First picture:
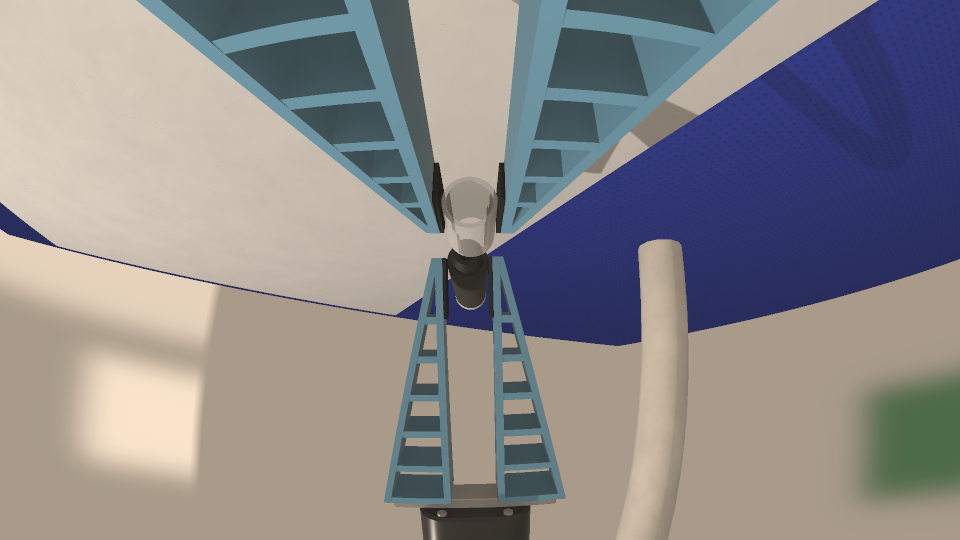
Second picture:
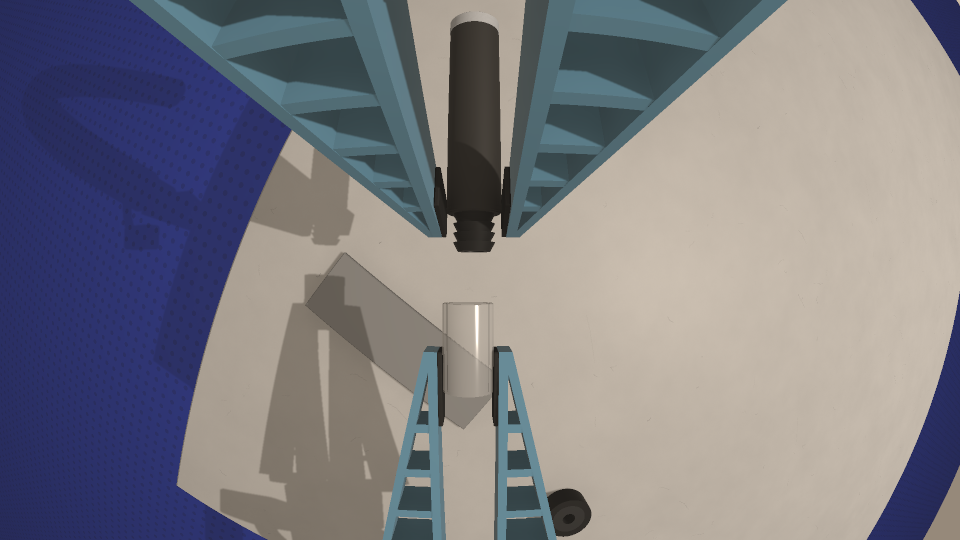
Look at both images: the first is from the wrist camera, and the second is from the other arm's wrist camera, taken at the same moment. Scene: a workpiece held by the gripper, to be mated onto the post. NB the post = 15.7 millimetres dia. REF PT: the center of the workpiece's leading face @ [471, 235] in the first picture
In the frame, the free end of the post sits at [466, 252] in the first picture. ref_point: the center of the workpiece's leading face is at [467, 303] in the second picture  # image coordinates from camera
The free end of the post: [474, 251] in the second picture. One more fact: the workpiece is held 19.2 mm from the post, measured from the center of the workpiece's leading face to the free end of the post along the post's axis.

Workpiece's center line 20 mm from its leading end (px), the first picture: [470, 216]
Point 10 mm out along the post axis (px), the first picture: [466, 245]
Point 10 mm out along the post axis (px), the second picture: [474, 278]
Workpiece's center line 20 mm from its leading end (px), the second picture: [468, 355]
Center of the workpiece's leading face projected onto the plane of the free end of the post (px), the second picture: [467, 251]
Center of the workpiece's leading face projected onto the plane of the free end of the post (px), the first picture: [471, 249]
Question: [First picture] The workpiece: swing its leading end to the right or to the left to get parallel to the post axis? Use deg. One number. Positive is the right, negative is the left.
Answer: 0
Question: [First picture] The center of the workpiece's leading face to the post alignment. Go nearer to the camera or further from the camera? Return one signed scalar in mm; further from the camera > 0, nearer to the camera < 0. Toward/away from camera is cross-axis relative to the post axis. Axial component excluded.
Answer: -1.3
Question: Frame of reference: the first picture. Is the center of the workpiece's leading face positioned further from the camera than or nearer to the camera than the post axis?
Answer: Further
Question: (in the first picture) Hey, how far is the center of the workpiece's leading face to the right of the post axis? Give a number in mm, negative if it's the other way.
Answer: 2.4
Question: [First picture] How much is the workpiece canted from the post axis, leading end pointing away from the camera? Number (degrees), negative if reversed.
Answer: 0
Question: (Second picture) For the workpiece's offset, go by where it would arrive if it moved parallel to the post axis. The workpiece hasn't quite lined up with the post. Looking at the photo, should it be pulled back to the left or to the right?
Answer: It should be pulled back to the right.
